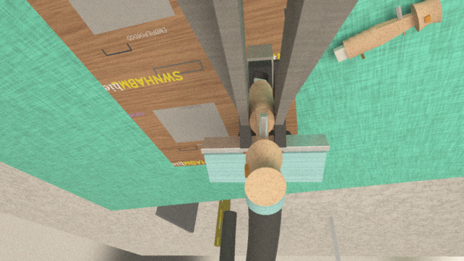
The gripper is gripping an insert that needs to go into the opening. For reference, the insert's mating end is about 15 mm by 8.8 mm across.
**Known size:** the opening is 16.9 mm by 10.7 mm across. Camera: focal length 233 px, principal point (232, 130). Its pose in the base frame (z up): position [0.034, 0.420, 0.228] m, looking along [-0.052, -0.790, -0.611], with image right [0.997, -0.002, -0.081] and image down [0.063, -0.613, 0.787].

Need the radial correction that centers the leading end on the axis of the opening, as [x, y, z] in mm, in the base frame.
[0.6, -2.5, 0.5]
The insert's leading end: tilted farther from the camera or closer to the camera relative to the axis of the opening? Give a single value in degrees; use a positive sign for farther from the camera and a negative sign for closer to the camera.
-1
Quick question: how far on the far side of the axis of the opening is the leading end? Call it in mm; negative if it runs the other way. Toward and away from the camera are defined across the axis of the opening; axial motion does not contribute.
-3
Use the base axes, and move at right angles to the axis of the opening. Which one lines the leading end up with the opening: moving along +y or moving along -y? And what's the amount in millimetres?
-y, 2 mm
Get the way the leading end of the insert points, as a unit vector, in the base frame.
[-0.02, -0.18, -0.98]
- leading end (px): (260, 86)
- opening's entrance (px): (260, 81)
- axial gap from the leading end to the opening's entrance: 12 mm
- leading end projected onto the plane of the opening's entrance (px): (260, 78)
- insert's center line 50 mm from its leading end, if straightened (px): (261, 133)
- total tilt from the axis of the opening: 1°
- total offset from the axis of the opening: 3 mm
